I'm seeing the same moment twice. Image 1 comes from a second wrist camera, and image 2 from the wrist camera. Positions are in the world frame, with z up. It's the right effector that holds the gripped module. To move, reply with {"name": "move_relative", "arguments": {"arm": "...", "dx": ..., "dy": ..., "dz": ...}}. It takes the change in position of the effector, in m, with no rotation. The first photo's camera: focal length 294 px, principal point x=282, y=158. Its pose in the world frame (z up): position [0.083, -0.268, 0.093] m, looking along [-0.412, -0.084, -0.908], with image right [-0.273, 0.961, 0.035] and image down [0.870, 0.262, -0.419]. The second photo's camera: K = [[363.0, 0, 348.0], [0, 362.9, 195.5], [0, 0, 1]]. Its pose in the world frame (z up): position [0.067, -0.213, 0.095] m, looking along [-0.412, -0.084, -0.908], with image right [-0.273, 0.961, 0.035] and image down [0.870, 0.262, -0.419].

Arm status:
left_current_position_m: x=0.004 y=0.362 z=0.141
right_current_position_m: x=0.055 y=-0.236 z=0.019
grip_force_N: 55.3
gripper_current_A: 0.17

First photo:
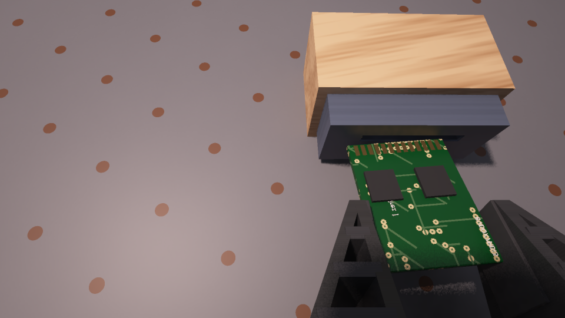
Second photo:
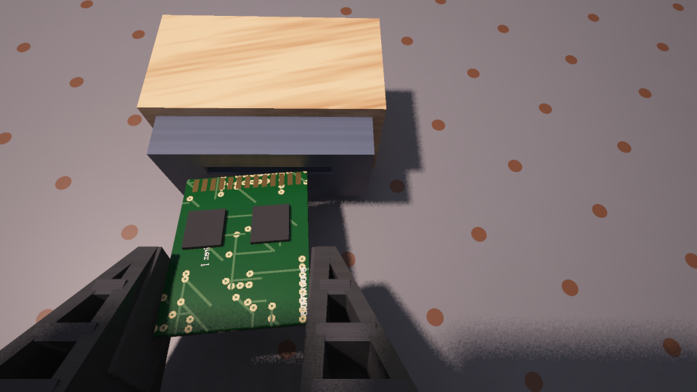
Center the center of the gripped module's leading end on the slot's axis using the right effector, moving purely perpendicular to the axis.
{"name": "move_relative", "arguments": {"arm": "right", "dx": -0.002, "dy": 0.005, "dz": 0.001}}
